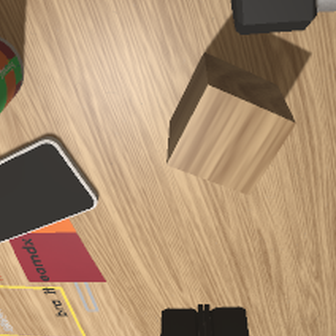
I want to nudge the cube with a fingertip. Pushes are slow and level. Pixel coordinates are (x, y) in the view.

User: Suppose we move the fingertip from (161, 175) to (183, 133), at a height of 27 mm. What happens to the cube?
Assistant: It slides, and turns clockwise by about 15° (seen from above).
